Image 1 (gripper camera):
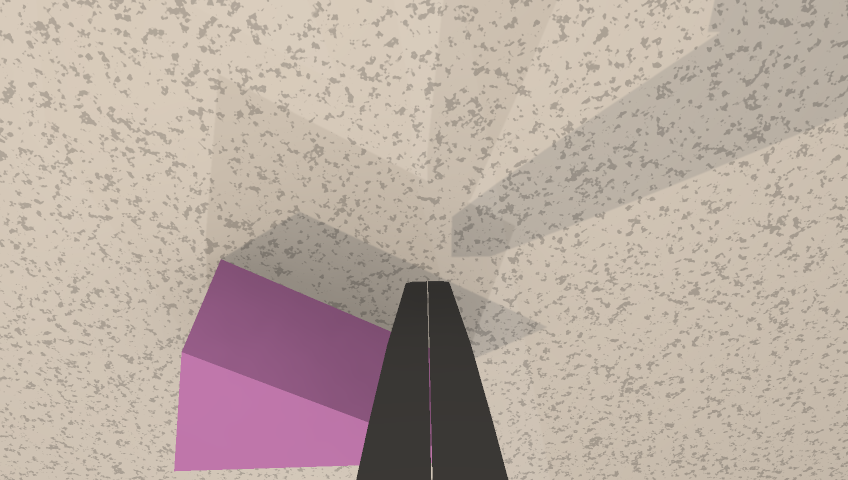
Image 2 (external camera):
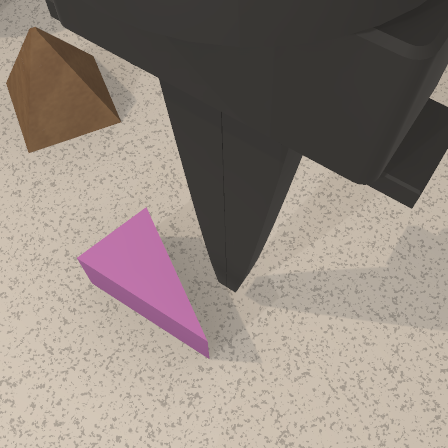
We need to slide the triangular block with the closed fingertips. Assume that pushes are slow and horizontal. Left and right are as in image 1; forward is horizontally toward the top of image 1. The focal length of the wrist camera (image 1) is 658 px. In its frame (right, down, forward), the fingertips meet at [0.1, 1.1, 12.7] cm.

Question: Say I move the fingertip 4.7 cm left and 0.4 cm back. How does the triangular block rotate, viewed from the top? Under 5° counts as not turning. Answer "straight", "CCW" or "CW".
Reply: CCW

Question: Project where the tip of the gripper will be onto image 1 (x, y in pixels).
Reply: [187, 314]

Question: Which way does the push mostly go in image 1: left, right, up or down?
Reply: left

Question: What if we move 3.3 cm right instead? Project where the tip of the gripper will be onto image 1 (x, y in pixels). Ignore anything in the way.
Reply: [598, 296]
